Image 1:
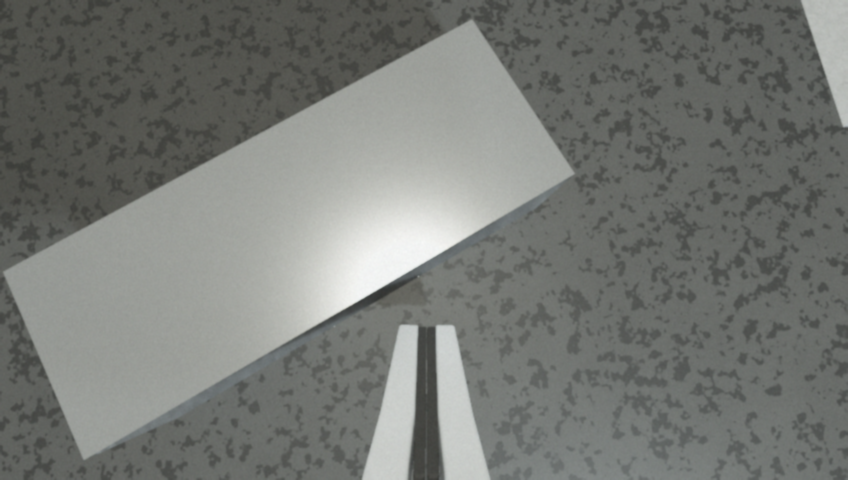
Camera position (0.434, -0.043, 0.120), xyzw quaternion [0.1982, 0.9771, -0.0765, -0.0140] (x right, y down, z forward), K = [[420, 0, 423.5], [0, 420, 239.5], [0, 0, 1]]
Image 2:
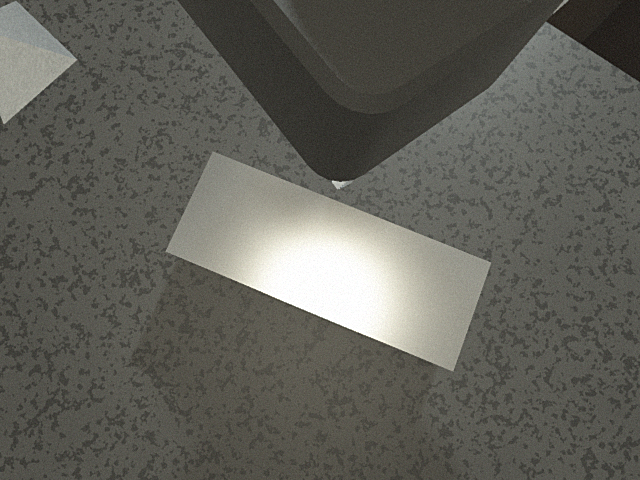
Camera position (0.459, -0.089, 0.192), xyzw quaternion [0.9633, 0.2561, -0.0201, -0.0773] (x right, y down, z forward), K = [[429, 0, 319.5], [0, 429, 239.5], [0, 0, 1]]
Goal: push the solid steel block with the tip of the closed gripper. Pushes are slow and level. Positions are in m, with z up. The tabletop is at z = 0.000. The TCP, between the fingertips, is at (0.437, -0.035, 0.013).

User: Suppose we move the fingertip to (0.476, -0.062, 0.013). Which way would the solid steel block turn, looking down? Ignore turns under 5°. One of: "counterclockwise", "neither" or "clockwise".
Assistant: clockwise

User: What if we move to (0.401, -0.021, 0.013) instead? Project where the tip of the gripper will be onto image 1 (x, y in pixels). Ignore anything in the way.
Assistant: (580, 339)
